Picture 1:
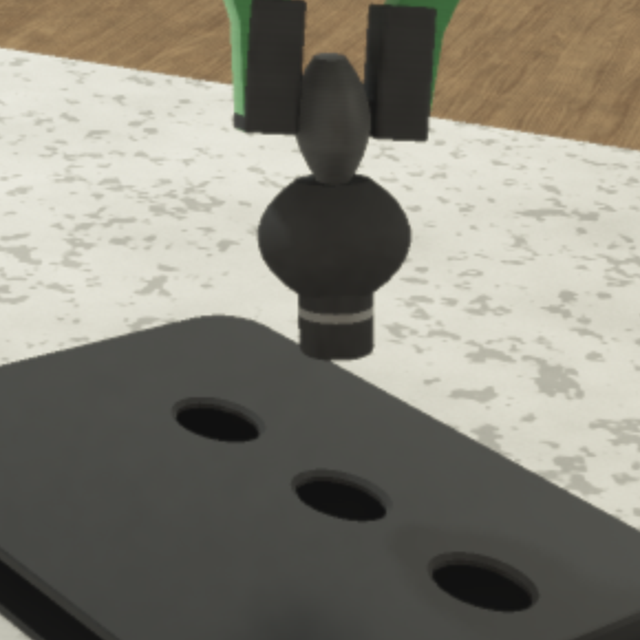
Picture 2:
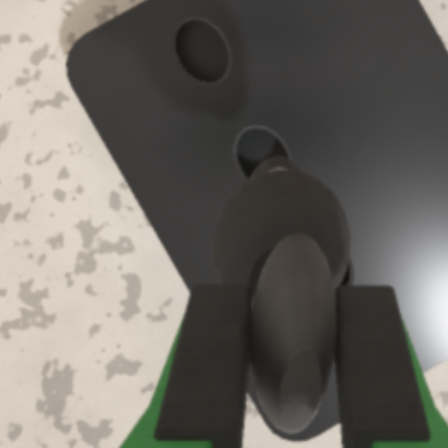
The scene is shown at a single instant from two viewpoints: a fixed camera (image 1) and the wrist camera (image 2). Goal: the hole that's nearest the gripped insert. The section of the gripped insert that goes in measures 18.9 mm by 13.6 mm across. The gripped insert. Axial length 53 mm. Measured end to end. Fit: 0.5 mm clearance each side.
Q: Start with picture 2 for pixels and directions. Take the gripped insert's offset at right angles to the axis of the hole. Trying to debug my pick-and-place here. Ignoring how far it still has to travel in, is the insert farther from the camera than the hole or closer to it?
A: Closer

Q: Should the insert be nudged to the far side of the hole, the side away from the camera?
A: Yes

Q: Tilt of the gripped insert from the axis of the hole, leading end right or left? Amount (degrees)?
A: left, 4°

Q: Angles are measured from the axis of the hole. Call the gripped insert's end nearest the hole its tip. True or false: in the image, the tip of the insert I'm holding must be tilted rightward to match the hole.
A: True

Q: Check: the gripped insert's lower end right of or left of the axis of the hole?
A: right

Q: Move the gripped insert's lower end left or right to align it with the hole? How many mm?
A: left, 3.4 mm

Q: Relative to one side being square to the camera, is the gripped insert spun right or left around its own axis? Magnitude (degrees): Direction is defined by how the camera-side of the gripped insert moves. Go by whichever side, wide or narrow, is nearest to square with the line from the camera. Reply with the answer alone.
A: right, 12°

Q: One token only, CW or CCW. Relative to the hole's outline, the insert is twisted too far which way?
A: CW

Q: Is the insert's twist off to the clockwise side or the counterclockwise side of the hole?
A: clockwise

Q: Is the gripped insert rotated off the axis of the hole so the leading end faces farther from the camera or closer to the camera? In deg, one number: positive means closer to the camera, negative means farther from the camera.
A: 11

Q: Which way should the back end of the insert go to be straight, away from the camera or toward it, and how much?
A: Toward the camera, 11 degrees.

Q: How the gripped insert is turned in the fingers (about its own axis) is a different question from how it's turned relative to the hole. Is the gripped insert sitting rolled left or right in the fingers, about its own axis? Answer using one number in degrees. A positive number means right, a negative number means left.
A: 6

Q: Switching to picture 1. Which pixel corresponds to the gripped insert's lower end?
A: [336, 349]

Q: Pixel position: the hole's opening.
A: [341, 494]

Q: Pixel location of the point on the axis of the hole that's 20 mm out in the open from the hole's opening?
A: [350, 396]

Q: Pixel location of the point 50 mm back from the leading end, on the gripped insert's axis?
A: [330, 74]

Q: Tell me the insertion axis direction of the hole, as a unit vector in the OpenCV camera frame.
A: [-0.06, 0.95, 0.31]

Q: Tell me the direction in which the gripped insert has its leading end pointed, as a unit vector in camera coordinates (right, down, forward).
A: [0.03, 0.99, 0.13]

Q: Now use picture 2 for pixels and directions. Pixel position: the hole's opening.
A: [263, 159]

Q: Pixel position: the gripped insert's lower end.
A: [275, 190]

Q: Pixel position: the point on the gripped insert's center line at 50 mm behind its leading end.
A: [298, 371]

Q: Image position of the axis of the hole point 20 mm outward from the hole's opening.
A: [261, 181]

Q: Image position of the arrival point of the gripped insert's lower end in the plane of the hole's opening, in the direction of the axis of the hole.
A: [274, 156]

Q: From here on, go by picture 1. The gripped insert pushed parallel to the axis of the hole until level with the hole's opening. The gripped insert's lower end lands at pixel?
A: [324, 497]
